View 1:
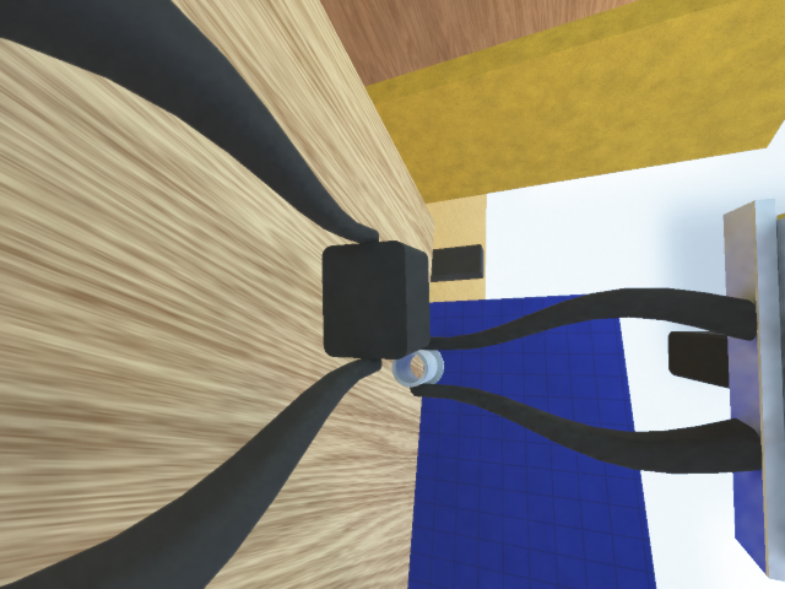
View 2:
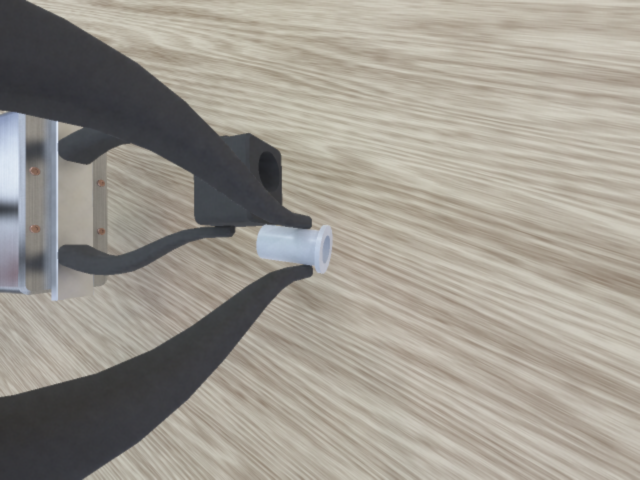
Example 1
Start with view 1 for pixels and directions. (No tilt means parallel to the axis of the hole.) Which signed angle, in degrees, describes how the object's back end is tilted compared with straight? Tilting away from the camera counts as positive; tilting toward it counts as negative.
+7.4°

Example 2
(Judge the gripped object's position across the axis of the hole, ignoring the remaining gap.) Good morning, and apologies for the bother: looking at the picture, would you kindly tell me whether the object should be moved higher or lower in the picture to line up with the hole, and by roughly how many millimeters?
Higher, by 34.3 mm

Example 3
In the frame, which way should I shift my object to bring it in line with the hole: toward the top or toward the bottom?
top

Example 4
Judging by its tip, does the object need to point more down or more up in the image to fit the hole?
down

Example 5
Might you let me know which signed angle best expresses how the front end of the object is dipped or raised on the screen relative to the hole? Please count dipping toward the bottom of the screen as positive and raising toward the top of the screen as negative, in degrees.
-6.7°
